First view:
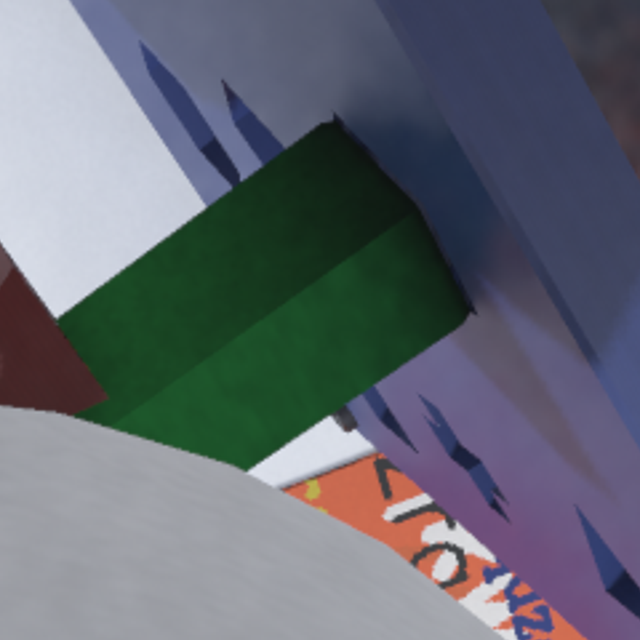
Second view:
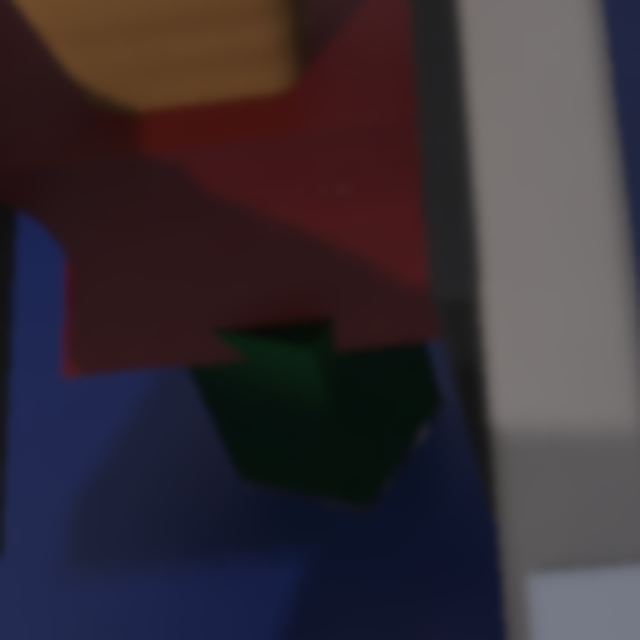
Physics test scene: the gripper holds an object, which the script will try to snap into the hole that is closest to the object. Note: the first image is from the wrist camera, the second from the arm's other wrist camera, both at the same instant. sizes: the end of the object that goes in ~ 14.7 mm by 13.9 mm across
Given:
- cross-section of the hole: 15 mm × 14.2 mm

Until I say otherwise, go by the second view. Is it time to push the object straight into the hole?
Yes. It's lined up and straight, so push it straight in.
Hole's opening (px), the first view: (398, 217)
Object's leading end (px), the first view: (396, 219)
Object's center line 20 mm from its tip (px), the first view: (120, 415)
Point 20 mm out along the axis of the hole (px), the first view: (122, 414)
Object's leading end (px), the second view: (330, 415)
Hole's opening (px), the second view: (331, 416)
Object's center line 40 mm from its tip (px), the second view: (207, 83)
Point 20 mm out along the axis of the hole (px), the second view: (276, 269)
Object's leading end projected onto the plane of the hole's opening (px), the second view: (331, 416)
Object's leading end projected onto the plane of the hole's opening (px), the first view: (398, 217)
